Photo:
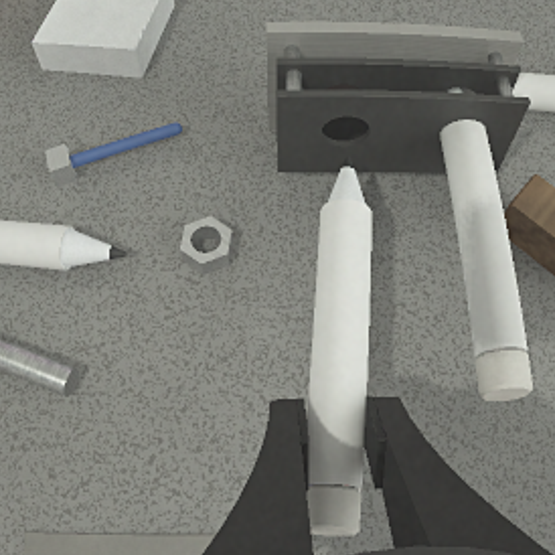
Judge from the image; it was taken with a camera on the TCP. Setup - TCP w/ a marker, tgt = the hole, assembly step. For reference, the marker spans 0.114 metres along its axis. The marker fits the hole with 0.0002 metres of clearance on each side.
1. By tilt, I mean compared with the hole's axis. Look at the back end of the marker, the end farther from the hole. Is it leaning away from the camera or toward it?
Toward it
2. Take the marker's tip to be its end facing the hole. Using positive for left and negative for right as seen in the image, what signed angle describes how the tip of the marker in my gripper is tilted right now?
-6°
